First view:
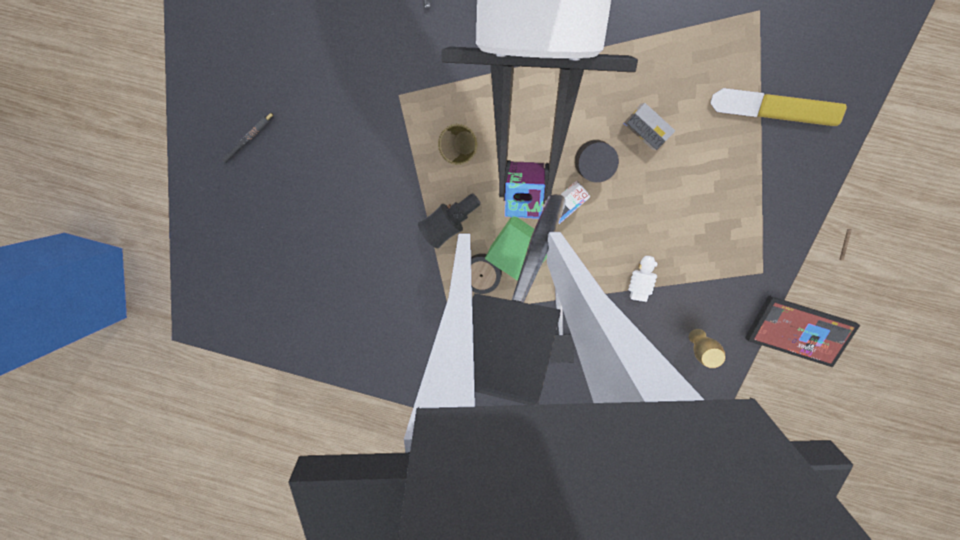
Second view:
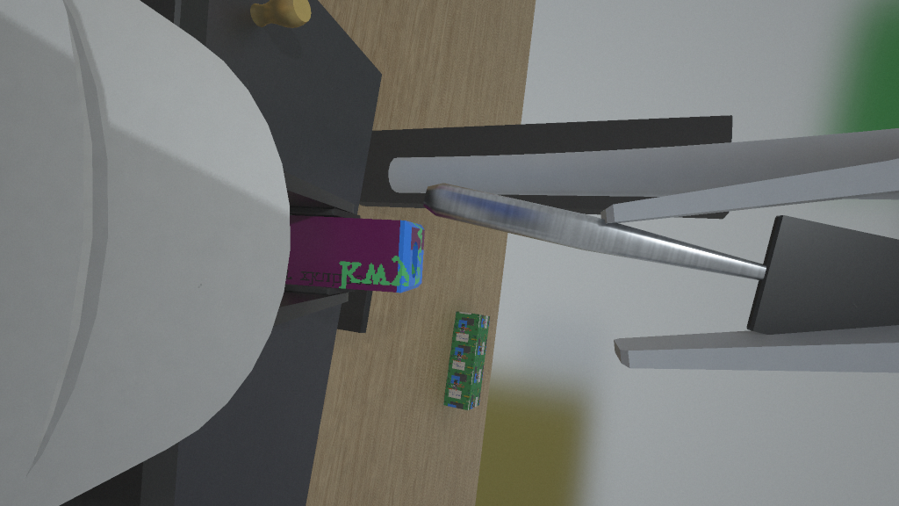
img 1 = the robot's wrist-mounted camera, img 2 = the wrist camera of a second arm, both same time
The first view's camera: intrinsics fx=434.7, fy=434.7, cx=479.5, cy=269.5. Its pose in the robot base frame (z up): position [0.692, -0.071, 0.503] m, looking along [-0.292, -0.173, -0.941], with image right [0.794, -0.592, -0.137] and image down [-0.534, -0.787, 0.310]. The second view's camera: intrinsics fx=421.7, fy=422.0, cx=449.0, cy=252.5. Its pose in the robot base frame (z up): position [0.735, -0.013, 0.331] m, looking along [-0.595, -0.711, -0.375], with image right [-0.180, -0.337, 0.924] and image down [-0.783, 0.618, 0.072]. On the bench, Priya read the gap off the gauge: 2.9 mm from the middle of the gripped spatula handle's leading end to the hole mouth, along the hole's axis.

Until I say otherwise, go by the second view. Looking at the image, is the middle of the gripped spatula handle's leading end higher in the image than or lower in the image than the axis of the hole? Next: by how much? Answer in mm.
17.8 mm higher
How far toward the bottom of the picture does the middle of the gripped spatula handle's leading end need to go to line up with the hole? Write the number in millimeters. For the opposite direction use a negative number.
17.8
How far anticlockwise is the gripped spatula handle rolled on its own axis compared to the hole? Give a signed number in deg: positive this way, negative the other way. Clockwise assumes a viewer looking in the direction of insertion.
0
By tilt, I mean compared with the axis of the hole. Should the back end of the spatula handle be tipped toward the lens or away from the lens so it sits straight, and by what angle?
Toward the lens, 3°
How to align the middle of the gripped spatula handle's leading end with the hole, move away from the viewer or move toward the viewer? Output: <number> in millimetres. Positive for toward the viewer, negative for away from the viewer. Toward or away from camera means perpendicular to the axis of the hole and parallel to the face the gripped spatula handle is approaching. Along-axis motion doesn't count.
-2.0
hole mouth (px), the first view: [522, 198]
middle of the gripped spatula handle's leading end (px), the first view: [558, 197]
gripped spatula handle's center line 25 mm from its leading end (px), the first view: [549, 219]
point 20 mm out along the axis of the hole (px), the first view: [520, 213]
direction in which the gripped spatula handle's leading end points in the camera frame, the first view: [0.30, -0.54, 0.79]
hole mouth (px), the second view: [414, 259]
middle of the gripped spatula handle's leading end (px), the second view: [425, 196]
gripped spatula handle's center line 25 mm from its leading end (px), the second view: [515, 216]
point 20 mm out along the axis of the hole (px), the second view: [485, 264]
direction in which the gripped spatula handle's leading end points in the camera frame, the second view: [-0.97, -0.23, 0.10]
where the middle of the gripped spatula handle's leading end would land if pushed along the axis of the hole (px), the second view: [415, 196]
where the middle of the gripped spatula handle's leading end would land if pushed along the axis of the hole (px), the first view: [557, 194]
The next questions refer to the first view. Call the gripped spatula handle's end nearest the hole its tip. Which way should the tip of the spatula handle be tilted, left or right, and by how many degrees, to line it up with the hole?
Left, 10 degrees
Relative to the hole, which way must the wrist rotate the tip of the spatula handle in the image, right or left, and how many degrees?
Left, 10 degrees
